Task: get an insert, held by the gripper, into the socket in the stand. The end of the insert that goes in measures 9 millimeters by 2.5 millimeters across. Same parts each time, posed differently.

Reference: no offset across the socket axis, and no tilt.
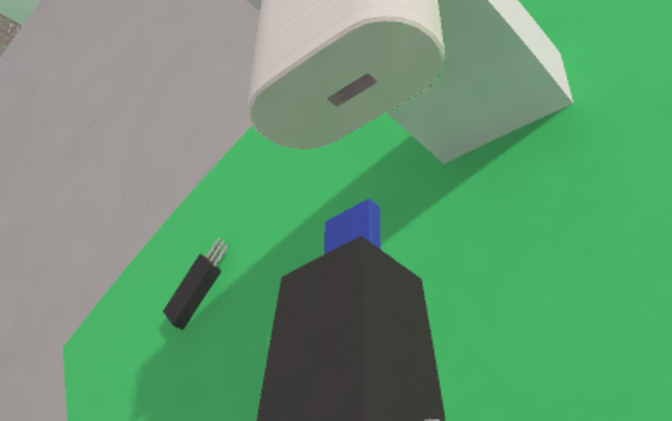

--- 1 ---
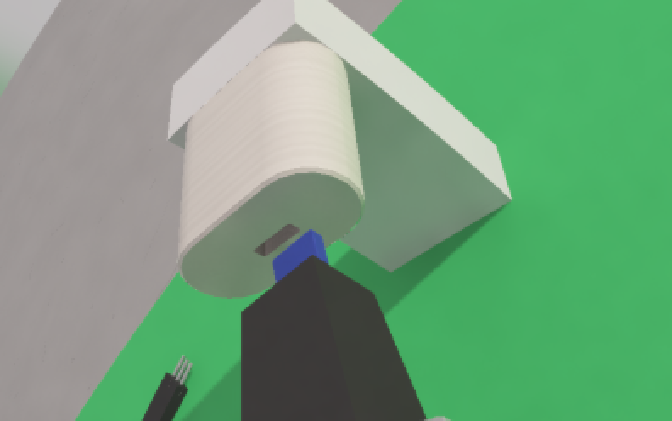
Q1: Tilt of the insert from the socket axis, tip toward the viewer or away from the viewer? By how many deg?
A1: Away, 5 degrees
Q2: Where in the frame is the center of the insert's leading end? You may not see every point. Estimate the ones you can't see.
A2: (296, 247)
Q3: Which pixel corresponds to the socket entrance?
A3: (276, 240)
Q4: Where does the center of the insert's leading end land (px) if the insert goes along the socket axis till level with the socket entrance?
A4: (294, 211)

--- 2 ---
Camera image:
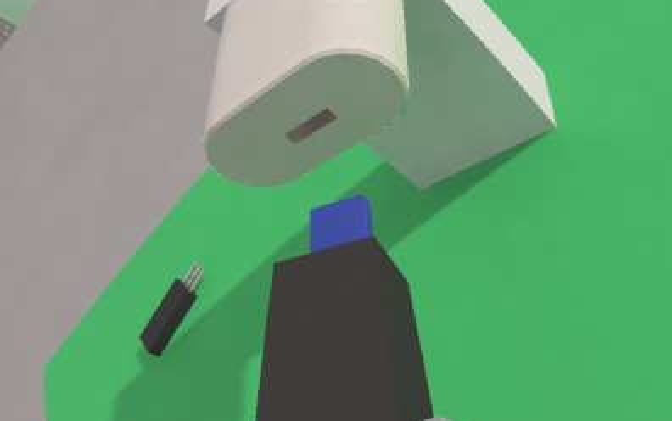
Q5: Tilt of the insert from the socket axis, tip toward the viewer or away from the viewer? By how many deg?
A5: Toward, 3 degrees
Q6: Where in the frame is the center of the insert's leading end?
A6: (339, 205)
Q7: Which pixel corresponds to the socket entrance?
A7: (310, 126)
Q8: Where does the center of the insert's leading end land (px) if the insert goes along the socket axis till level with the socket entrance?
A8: (340, 126)

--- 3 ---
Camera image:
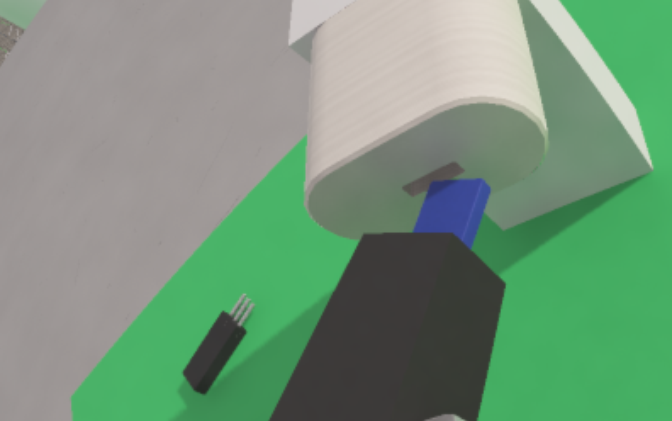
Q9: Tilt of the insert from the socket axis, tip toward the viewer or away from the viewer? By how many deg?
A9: Toward, 12 degrees
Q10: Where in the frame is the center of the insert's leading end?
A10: (461, 184)
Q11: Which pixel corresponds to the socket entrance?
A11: (432, 179)
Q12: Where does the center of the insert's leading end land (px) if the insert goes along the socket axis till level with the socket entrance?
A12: (459, 168)

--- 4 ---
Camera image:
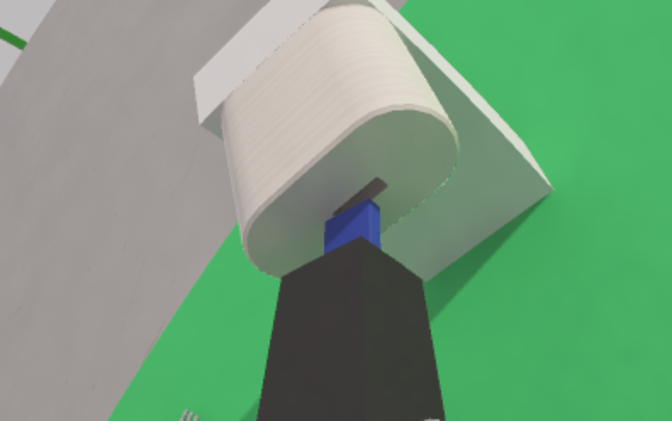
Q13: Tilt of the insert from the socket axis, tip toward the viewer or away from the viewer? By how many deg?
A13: Toward, 8 degrees
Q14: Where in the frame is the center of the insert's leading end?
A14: (351, 213)
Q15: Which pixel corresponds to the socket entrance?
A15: (360, 200)
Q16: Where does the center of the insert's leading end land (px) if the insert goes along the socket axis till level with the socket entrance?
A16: (349, 207)

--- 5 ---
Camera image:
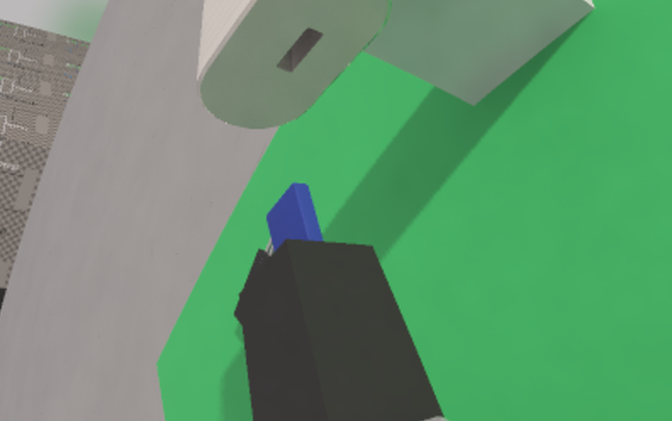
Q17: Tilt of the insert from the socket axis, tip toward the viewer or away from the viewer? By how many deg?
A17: Toward, 6 degrees
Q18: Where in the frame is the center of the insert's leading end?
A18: (286, 199)
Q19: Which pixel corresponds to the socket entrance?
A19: (299, 50)
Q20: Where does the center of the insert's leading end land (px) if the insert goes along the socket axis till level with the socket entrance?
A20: (284, 97)

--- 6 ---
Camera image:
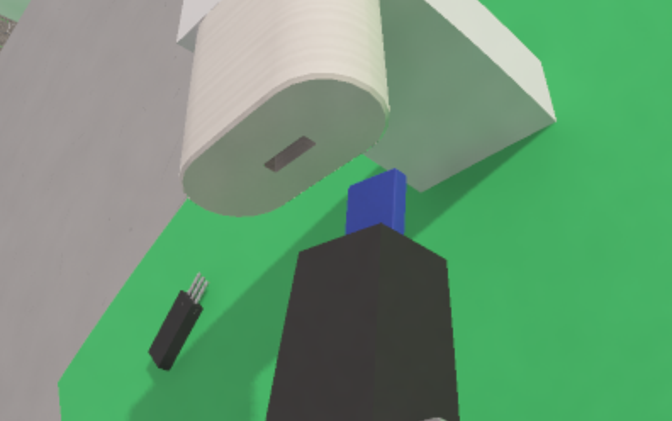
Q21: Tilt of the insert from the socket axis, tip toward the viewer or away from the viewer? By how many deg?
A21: Toward, 9 degrees
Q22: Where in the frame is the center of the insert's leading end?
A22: (377, 180)
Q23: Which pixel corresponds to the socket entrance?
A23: (289, 154)
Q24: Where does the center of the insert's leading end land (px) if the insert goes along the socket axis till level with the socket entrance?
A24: (373, 131)

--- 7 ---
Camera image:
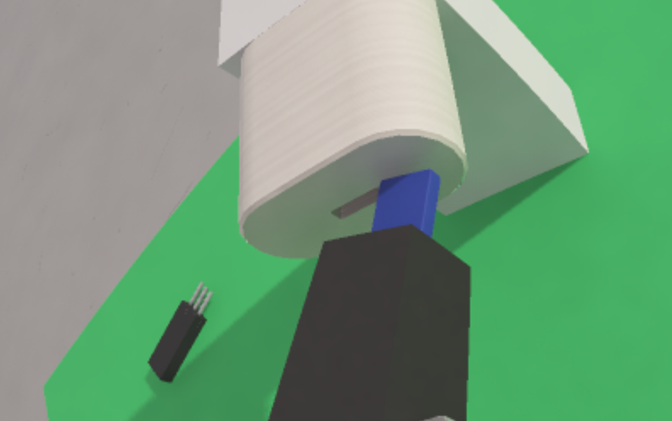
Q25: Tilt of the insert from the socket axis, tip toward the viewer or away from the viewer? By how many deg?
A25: Toward, 7 degrees
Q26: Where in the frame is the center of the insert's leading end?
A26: (410, 178)
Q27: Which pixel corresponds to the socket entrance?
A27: (359, 203)
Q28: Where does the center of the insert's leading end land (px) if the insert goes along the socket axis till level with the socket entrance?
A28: (409, 170)
